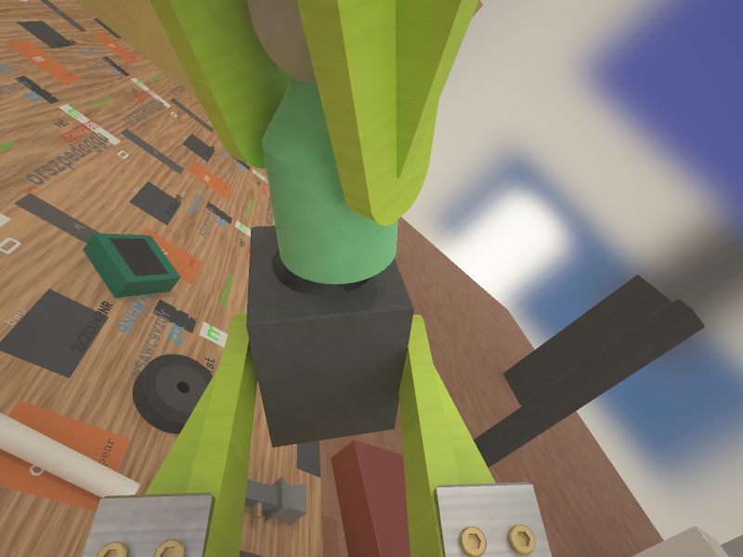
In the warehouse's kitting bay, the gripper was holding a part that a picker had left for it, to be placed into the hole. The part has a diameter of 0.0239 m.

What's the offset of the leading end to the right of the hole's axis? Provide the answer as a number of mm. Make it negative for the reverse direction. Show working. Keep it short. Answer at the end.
Leading end at [338, 248], hole at [324, 260]
Gap along the axis ≈ 9.0 mm
Pushed straight in, it lands at [338, 281]
Its miss has a component of 13.4 px right
Scale that way ≈ 4.42 px/mm
Offset = 13.4 / 4.42 = 3.0 mm
=> 3.0

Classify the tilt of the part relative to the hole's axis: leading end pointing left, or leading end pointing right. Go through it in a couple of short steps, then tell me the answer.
Leading end at [338, 248]
10 mm back along its center line: [336, 205]
If it were straight, that would be at [338, 206]
The difference has a component of 2.1 px left
At about 5.25 px/mm, that's 2.1 / 5.25 = 0.4 mm
Its back end leans asin(0.4 / 10) = 2° that way, so its leading end points right
=> Right

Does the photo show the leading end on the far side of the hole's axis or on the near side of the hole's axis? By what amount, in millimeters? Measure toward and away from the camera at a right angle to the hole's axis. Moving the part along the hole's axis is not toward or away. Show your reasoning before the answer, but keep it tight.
Leading end at [338, 248], hole at [324, 260]
Gap along the axis ≈ 9.0 mm
Pushed straight in, it lands at [338, 281]
Its miss has a component of 20.9 px to the near side
Scale that way ≈ 2.78 px/mm
Offset = 20.9 / 2.78 = 7.5 mm
=> Near side, 7.5 mm

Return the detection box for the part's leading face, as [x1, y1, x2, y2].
[282, 219, 393, 284]

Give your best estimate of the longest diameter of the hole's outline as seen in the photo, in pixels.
105 px

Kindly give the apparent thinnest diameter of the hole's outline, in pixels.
64 px

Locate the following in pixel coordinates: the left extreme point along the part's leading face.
[282, 250]

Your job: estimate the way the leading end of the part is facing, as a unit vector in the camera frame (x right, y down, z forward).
[-0.01, 0.77, 0.64]

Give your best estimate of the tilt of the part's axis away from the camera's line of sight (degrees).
55 degrees

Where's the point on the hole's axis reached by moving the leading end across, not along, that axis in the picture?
[323, 228]
